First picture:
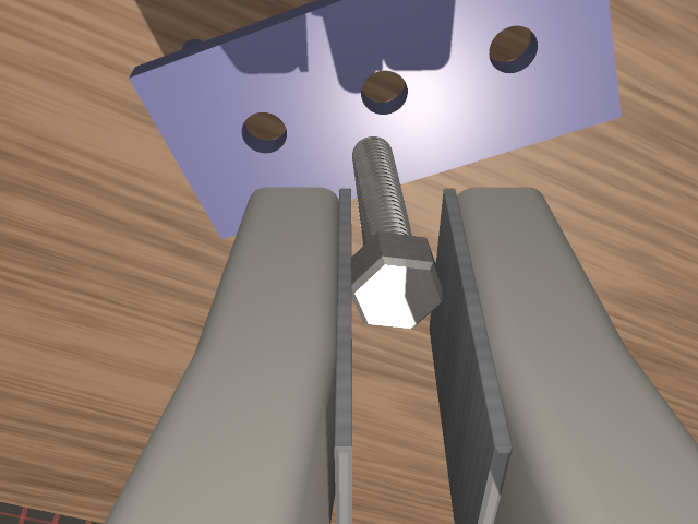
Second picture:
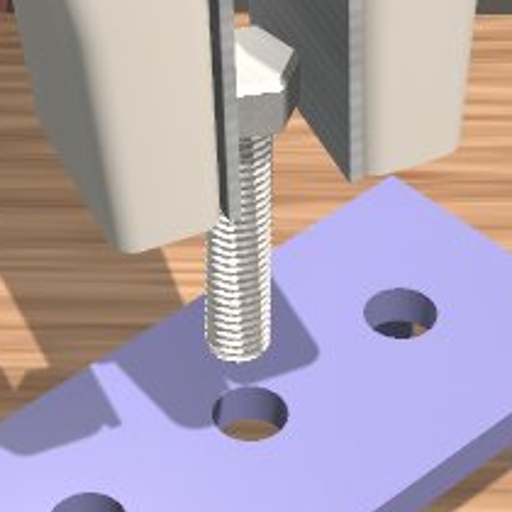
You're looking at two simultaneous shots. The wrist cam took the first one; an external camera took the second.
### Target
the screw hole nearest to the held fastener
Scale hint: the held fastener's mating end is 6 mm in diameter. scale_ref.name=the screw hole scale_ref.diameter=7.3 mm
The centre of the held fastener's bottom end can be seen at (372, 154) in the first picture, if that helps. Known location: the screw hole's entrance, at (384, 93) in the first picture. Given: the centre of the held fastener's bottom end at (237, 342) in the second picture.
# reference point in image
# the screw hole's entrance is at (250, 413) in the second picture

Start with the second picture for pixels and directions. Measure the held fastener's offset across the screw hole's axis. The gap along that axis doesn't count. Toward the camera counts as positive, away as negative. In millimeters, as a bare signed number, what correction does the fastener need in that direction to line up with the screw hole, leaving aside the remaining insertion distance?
-4.0

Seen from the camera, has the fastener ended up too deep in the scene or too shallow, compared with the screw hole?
Too shallow

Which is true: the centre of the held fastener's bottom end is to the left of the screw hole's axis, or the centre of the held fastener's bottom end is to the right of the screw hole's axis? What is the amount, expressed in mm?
Left, 1.1 mm

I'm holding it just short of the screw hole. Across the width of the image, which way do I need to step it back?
To the right.

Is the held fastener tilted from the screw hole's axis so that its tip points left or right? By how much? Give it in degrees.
Left, 1 degree

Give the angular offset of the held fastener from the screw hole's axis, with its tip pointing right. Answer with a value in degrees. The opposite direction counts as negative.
-1

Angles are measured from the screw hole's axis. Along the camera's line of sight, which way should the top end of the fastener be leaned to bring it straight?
Toward the camera

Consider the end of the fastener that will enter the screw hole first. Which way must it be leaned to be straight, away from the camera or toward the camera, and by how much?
Away from the camera, 2°
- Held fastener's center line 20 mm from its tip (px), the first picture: (386, 232)
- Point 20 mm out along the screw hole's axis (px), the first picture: (394, 156)
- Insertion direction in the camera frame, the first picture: [-0.02, -0.62, 0.79]
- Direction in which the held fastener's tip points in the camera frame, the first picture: [-0.06, -0.60, 0.80]
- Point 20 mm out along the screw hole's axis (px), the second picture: (247, 258)
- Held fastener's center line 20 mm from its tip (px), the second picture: (238, 170)
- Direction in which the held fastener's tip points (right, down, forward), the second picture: [0.03, 0.80, 0.60]
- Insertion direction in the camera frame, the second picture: [0.05, 0.78, 0.63]
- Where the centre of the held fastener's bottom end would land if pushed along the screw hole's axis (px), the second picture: (239, 444)
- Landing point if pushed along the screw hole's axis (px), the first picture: (367, 112)

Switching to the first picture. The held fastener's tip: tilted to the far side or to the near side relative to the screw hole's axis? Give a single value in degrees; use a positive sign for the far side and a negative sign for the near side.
1
